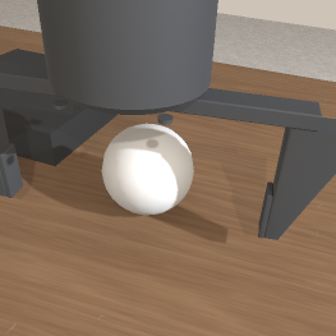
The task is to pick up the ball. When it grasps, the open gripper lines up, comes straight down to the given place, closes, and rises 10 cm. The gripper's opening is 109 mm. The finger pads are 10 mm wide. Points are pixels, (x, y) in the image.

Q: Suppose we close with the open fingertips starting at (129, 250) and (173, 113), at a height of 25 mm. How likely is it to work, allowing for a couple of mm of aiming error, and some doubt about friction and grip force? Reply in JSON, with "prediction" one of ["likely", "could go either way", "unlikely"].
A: {"prediction": "likely"}
